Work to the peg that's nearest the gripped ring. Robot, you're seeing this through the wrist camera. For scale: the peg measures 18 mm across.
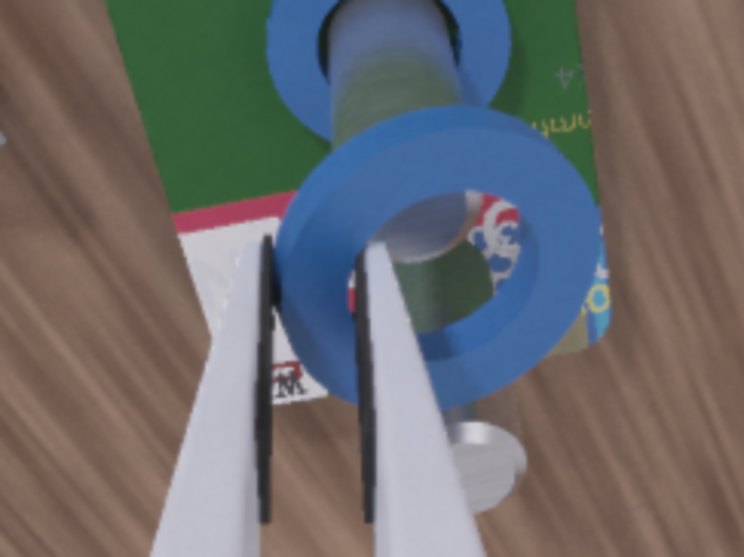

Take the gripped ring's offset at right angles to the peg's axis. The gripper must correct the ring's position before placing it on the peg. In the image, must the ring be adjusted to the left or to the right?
To the left
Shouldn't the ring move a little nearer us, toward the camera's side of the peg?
No
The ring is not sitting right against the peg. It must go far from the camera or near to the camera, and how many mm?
Far from the camera, by 3 mm.
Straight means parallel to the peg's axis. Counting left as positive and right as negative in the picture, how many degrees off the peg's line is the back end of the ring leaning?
-14.0°
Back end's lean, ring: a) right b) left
a
